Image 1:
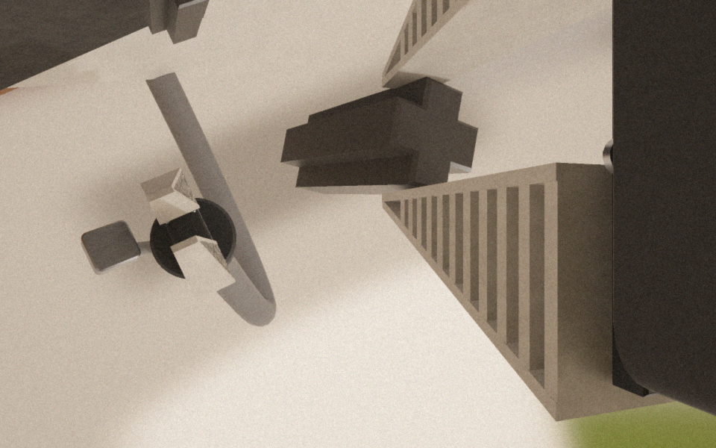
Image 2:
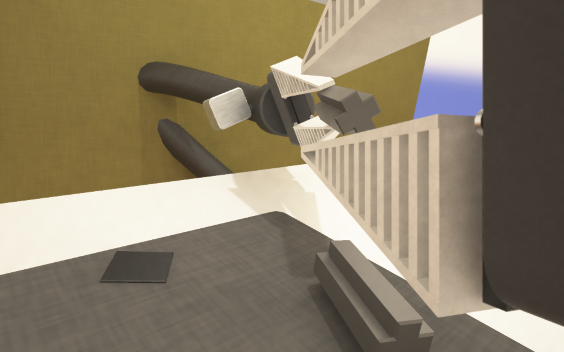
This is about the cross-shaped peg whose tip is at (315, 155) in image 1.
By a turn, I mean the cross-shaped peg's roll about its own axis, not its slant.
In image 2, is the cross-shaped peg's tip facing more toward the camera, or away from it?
toward
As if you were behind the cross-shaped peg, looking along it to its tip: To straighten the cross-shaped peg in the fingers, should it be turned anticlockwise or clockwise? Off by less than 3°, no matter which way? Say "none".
anticlockwise
